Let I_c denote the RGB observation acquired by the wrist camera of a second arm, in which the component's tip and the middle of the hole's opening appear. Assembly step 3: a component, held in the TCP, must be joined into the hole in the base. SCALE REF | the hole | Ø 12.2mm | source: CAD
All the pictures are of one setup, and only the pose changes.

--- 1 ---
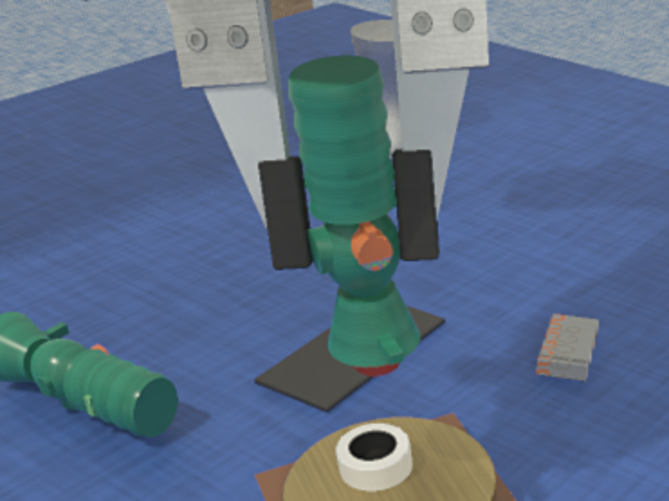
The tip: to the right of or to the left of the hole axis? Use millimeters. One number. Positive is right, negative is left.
4.4
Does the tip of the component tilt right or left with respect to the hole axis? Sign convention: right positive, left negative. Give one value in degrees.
0
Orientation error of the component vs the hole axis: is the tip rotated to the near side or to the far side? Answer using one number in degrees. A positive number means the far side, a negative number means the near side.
0
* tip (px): [377, 362]

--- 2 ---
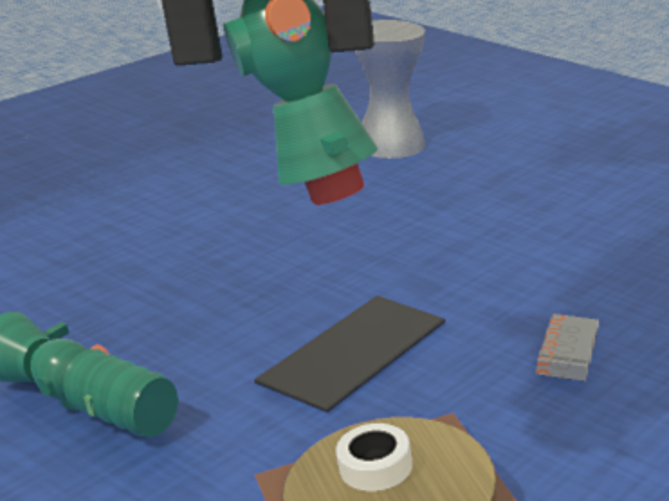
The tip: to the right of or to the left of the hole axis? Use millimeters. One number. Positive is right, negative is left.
1.7
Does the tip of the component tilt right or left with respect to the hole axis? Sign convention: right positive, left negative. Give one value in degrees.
10
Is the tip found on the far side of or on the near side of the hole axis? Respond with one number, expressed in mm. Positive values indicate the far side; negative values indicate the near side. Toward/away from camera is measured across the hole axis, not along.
1.0
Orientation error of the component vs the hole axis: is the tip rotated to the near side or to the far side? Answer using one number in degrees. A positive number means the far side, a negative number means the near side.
-14
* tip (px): [338, 194]

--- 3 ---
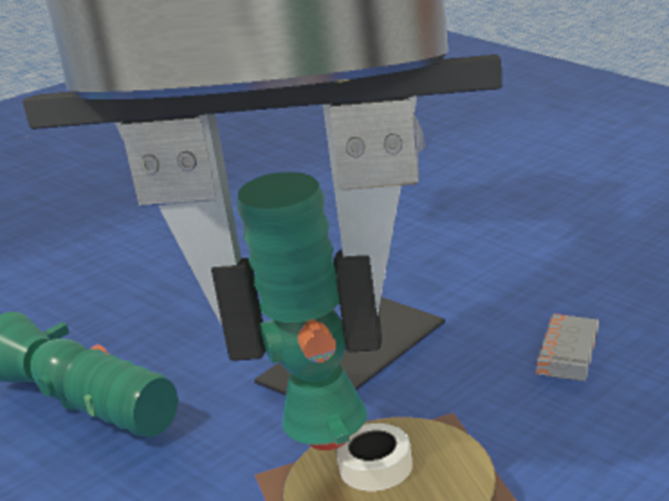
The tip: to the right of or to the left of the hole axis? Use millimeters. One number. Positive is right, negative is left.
-10.8
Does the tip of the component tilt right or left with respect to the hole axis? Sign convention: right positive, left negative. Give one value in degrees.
0
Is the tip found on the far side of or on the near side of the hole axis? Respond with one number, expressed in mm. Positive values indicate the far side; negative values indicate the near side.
4.9
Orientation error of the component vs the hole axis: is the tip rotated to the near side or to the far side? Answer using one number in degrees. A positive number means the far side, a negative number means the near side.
0
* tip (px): [328, 437]

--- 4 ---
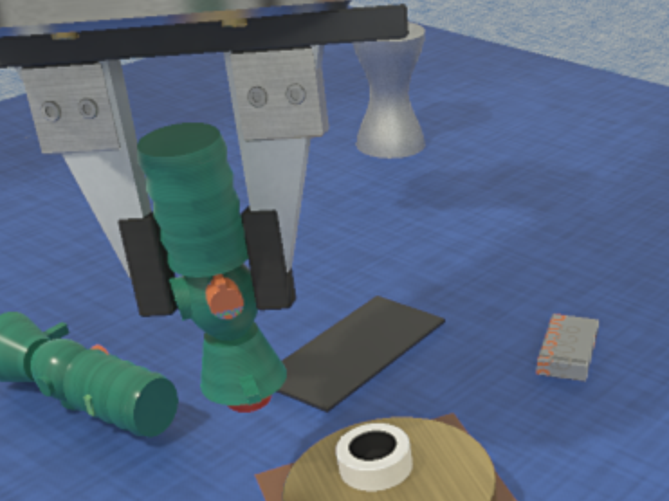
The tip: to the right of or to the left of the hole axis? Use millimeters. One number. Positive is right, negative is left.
-28.4
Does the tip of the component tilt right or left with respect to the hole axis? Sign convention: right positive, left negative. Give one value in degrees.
0
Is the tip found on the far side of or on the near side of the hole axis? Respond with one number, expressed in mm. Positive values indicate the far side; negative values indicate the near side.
13.9
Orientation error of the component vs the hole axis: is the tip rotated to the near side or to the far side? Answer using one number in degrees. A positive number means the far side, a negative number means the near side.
0
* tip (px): [249, 399]

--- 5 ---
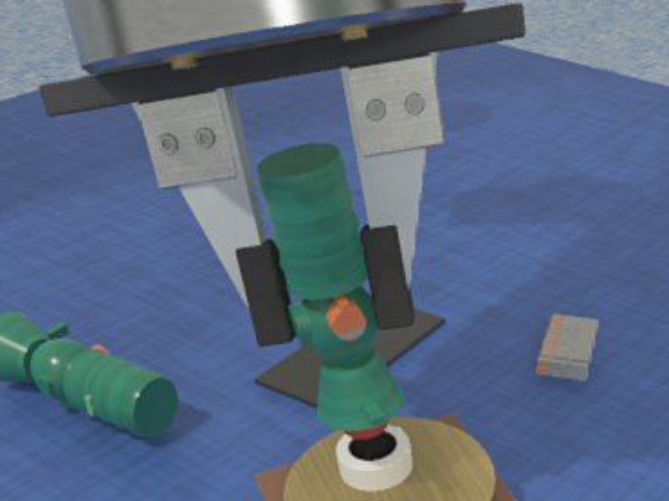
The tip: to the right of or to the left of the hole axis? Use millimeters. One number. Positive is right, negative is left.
-0.8
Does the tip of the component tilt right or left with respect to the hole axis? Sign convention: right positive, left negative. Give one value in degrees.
4
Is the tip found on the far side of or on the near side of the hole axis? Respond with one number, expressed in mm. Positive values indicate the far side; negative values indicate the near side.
-2.9
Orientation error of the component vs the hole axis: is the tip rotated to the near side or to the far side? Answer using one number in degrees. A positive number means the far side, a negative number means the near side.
-4
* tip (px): [366, 425]

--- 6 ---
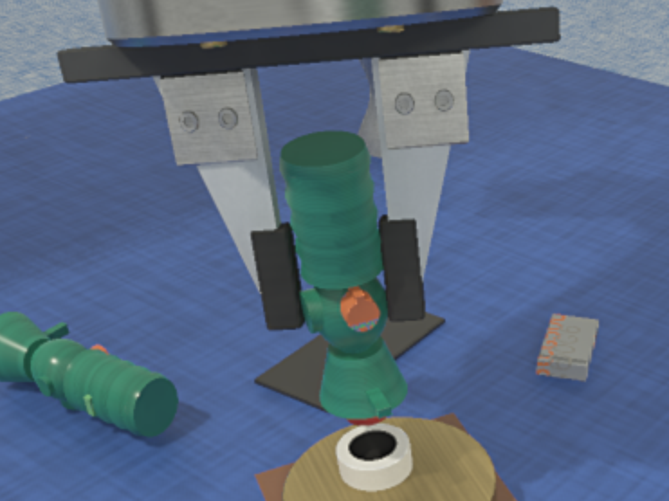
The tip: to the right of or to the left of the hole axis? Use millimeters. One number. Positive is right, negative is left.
0.0
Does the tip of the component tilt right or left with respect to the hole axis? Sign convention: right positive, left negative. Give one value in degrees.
0
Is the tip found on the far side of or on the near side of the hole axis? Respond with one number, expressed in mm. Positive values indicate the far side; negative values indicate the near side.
0.0
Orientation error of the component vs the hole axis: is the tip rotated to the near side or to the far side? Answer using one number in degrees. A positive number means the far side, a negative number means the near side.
0
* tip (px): [367, 412]
